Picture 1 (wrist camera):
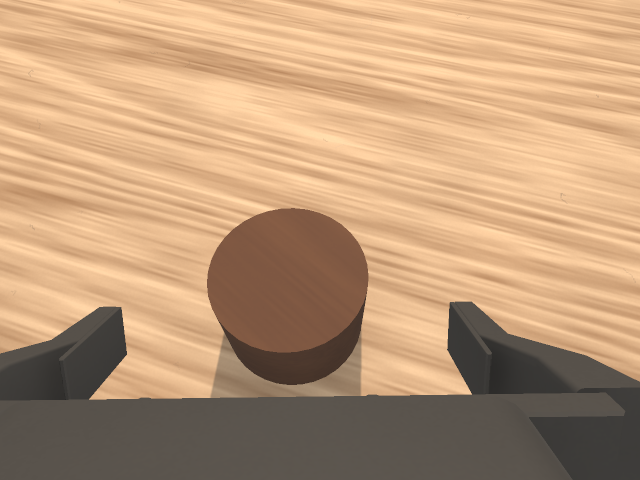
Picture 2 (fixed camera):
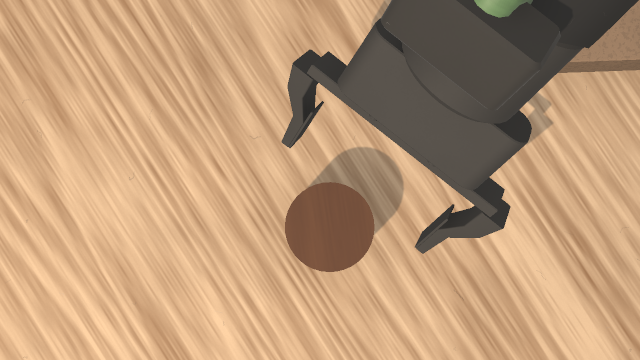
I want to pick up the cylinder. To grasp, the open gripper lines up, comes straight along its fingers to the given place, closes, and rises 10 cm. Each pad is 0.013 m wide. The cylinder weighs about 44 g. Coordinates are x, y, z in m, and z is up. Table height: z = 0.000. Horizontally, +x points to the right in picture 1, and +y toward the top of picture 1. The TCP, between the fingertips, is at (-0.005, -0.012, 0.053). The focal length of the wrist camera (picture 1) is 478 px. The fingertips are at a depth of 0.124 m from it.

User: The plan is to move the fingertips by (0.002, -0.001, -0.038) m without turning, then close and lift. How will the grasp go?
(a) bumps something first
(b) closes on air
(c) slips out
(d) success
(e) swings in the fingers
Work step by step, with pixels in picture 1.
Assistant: Open fingertips: (173, 376) and (431, 372)
Their height above the table: 0.015 m
Way in: clear.
The fingers overlap it by 0.006 m from their tips.
They meet a corner or a slope.
That's too steep for friction to hold.
Answer: c

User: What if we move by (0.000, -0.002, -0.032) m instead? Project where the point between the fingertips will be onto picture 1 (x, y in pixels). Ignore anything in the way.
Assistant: (294, 371)

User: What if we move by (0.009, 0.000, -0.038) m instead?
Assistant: (322, 370)

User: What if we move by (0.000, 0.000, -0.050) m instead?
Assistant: (297, 380)
